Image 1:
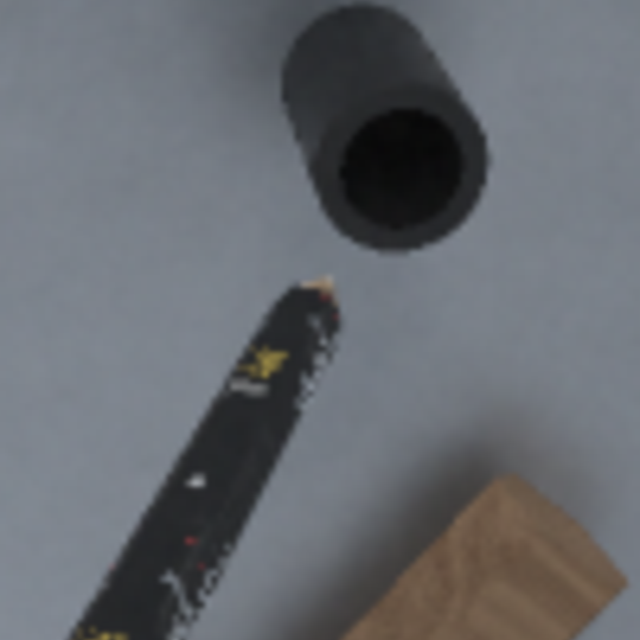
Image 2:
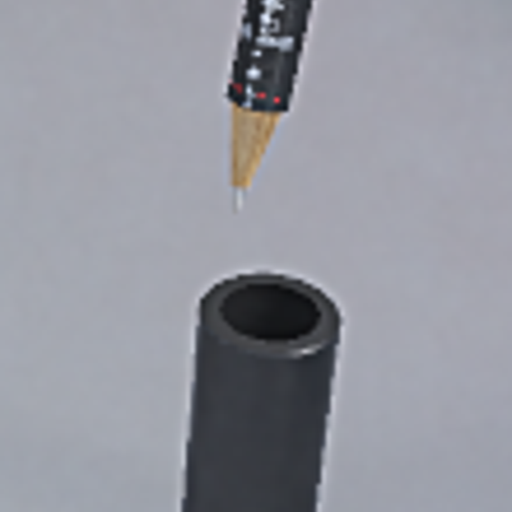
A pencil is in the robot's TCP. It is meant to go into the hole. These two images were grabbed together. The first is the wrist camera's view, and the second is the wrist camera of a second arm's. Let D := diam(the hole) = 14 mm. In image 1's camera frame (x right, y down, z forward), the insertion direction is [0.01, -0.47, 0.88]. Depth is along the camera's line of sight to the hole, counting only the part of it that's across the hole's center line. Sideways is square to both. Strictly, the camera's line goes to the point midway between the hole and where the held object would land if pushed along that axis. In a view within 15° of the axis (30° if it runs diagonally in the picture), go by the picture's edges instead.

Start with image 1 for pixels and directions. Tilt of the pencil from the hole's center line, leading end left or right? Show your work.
Leading end at (329, 279)
50 mm back along its center line: (244, 430)
If it were straight, that would be at (386, 443)
The difference has a component of 125.2 px left
At about 10.62 px/mm, that's 125.2 / 10.62 = 11.8 mm
Its back end leans asin(11.8 / 50) = 14° that way, so its leading end points right
Answer: Right

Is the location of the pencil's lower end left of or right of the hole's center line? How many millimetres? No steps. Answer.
Left, 12.2 mm

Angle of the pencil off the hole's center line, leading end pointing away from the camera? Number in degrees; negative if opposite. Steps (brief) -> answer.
Leading end at (329, 279)
50 mm back along its center line: (244, 430)
If it were straight, that would be at (386, 443)
The difference has a component of 61.1 px toward the camera
At about 9.71 px/mm, that's 61.1 / 9.71 = 6.3 mm
Its back end leans asin(6.3 / 50) = 7° that way, so its leading end points away from the camera
Answer: 7

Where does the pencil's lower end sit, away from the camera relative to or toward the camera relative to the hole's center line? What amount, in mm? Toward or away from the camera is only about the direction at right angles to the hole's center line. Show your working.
Image 1: leading end at (329, 279), hole at (401, 169)
Image 2: leading end at (233, 212), hole at (270, 312)
Let g be the gap along the axis, d the offset away from image 1's camera, and s the offset to the right in image 1
s ≈ -12.2 mm
In image 1 it looks 7.1 mm out along the axis: 0.3 g + 0.95 d + 0.07 s = 7.1
In image 2 it looks 13.2 mm out along the axis: 0.82 g - 0.03 d - 0.57 s = 13.2
Solving: g = 7.8 mm, d = 5.9 mm
Answer: Away, 5.9 mm
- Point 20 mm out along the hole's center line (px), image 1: (427, 219)
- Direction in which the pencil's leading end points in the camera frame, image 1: [0.28, -0.44, 0.85]
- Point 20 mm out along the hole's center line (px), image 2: (283, 187)
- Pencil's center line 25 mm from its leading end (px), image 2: (271, 38)
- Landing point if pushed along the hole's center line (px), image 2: (229, 260)
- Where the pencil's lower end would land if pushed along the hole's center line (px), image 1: (322, 258)

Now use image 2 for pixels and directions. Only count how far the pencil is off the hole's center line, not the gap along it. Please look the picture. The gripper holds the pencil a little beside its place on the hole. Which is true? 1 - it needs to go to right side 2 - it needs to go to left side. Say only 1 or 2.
1

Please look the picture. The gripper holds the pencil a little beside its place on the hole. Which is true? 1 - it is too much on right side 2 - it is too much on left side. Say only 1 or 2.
2
